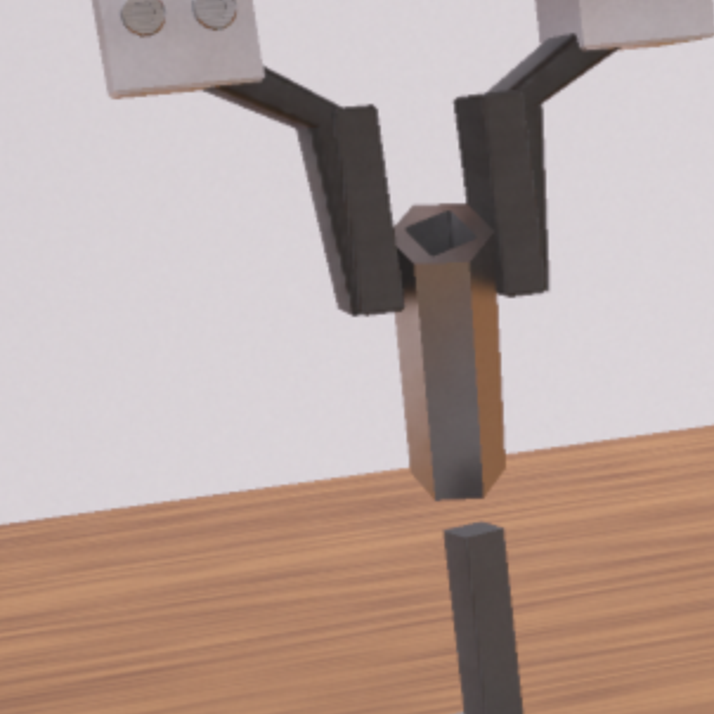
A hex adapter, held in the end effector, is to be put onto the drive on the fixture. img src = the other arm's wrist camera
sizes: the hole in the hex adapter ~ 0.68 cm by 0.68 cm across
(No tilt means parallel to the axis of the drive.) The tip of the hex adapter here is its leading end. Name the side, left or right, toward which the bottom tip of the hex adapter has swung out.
left

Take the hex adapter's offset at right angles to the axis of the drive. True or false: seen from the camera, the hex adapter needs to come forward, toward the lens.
True

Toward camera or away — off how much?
7.4 mm away from the camera.

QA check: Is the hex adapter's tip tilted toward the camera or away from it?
The tip is tilted 33.3° away from the camera.

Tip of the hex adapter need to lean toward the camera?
Yes

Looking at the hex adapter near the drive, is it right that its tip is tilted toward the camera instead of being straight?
No

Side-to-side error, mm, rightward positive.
-1.2 mm

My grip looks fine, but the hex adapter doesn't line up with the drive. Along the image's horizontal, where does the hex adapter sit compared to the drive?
To the left of it.
